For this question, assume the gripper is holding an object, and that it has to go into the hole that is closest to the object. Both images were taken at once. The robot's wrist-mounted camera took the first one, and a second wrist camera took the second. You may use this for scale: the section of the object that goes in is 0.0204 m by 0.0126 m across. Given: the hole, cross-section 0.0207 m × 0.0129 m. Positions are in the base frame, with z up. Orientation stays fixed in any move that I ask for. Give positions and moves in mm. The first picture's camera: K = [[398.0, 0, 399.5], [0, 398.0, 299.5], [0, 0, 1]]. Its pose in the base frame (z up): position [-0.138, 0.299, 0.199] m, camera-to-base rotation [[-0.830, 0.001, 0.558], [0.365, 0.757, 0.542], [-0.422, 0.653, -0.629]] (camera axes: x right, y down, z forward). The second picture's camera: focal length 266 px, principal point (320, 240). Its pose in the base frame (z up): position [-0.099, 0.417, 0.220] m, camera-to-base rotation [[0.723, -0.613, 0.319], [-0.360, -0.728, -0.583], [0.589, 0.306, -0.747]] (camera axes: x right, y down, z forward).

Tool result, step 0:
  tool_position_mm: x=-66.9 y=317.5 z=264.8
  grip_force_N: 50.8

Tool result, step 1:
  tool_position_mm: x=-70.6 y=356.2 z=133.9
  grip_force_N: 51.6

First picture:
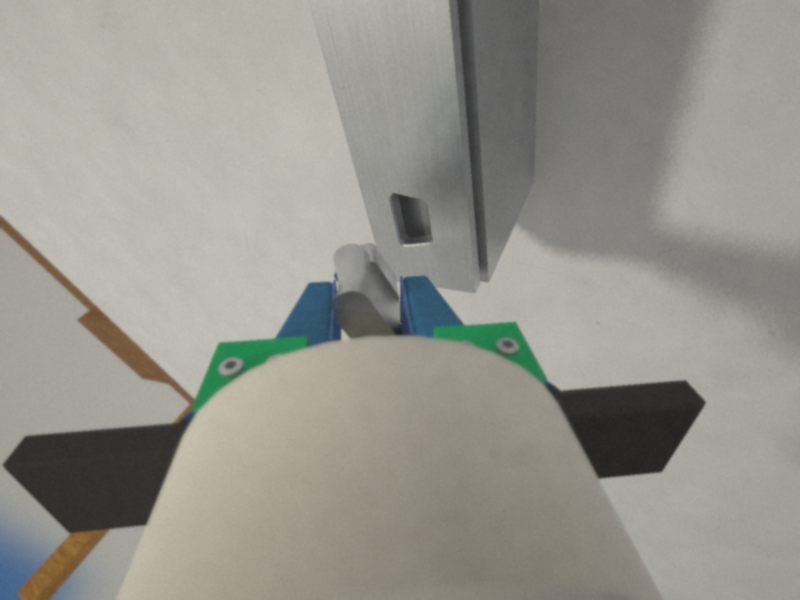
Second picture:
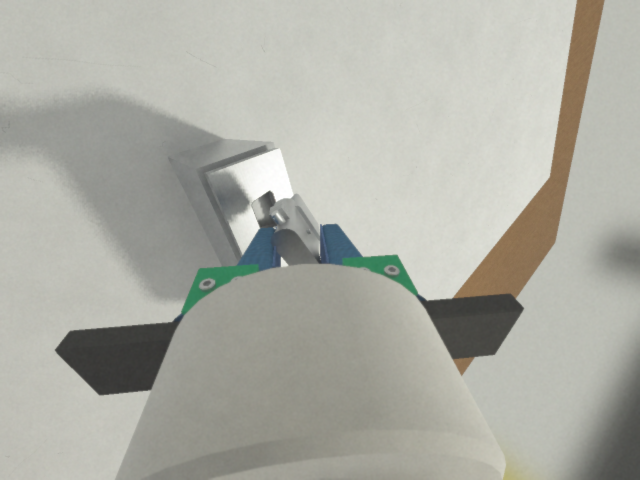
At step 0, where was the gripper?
x=-66.9 y=317.5 z=264.8
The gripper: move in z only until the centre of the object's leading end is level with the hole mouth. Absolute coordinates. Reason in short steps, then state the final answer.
Now at x=-70.6 y=356.2 z=133.9
Move by x=0.0 y=0.0 z=-24.2
x: -70.6 + 0.0 = -70.6
y: 356.2 + 0.0 = 356.2
z: 133.9 - 24.2 = 109.7
Final answer: x=-70.6 y=356.2 z=109.7
